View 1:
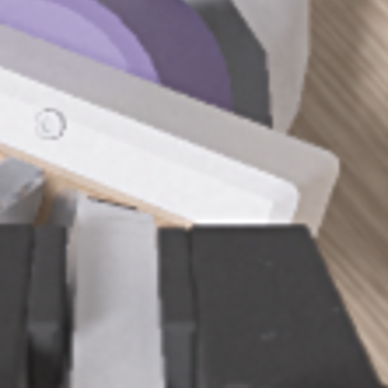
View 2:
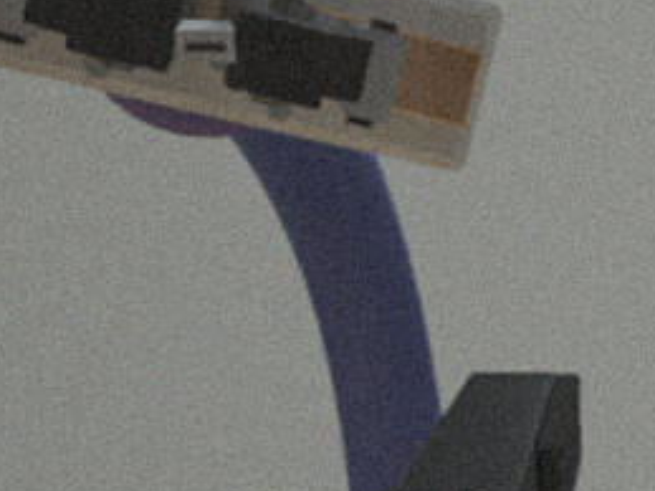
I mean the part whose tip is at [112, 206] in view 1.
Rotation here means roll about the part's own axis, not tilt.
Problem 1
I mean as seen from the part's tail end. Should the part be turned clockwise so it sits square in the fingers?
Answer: No

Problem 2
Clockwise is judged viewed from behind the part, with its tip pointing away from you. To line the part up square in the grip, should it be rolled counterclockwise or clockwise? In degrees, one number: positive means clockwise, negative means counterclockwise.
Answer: -14

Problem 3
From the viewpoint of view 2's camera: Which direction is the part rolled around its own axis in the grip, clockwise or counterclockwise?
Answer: Counterclockwise

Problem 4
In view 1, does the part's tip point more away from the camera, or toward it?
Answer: Away

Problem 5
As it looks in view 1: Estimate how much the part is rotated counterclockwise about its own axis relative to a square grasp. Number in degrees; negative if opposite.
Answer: -14
